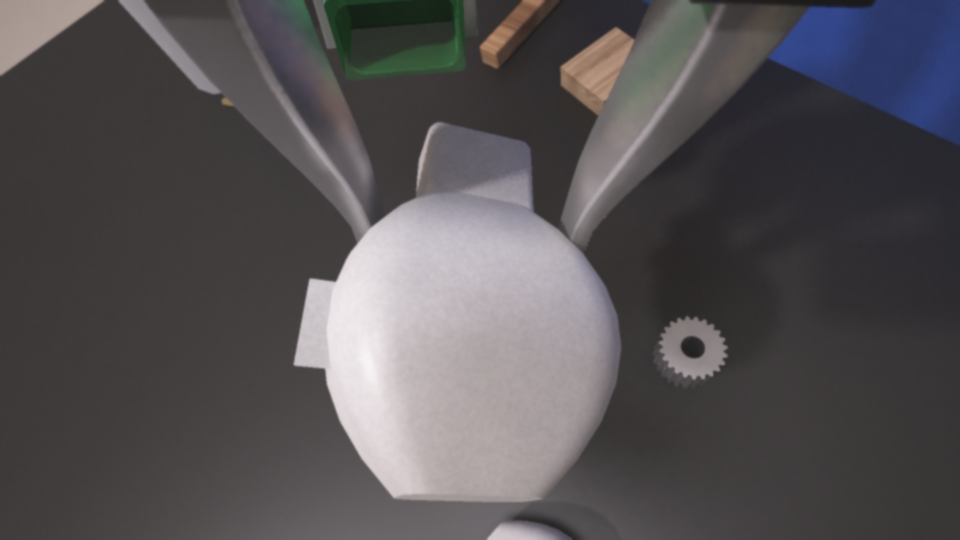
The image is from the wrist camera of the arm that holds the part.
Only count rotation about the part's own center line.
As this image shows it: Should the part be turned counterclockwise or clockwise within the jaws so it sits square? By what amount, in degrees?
counterclockwise, 17°
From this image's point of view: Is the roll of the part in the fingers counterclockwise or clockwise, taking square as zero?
clockwise
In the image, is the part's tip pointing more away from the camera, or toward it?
away
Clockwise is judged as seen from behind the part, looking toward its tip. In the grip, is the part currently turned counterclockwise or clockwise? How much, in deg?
clockwise, 17°
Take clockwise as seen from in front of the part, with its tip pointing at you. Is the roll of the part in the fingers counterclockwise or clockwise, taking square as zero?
counterclockwise
